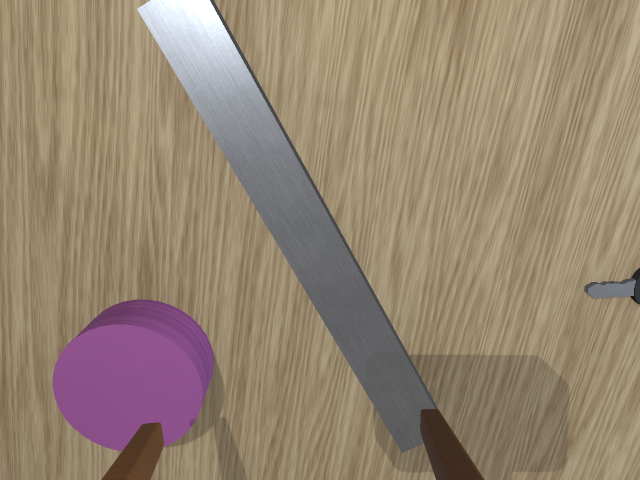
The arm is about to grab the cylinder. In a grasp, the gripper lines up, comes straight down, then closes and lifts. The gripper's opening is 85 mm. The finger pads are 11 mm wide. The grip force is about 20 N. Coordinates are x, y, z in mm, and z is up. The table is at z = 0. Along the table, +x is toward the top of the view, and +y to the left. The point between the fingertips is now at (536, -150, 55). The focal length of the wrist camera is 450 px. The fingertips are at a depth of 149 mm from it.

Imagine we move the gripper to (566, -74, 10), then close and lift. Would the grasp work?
No

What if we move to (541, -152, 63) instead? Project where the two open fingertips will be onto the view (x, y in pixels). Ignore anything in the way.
(159, 439) and (433, 425)

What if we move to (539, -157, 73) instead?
(165, 467) and (456, 452)
